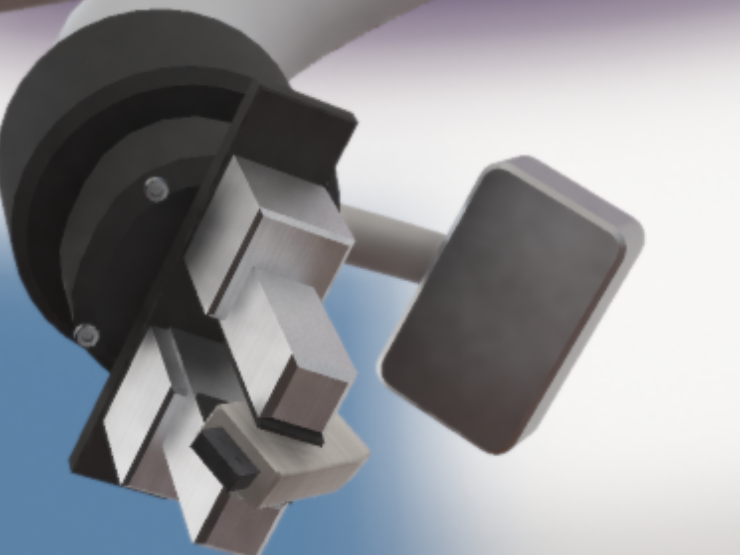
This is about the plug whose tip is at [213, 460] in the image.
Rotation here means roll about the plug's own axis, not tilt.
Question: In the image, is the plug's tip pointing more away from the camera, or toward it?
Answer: toward

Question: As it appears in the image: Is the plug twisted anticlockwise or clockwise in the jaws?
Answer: clockwise

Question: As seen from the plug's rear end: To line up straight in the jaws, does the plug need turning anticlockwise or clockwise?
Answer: clockwise

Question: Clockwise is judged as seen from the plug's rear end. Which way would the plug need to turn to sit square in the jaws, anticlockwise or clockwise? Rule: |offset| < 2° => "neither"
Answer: clockwise
